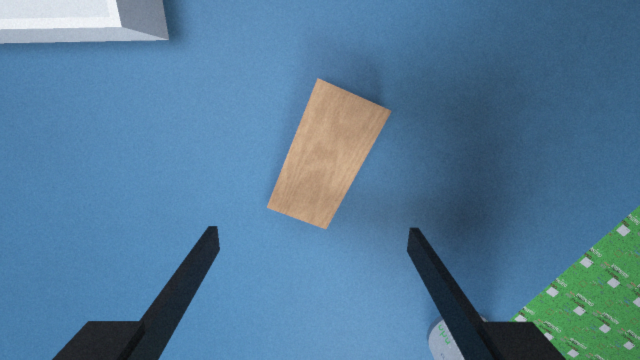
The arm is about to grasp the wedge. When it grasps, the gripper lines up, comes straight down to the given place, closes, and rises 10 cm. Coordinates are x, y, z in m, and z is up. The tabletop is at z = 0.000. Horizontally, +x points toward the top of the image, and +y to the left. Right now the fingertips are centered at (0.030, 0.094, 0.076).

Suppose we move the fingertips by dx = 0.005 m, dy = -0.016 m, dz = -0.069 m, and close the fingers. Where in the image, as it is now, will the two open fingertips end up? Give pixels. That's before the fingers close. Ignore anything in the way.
(276, 176) and (401, 177)

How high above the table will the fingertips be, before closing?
0.007 m

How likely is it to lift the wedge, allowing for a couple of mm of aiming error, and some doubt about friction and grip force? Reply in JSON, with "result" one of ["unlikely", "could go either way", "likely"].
{"result": "could go either way"}

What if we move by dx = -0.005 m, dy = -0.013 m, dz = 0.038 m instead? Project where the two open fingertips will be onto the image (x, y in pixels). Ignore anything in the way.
(224, 312) and (481, 313)

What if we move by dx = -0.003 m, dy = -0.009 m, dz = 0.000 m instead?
(239, 243) and (426, 244)
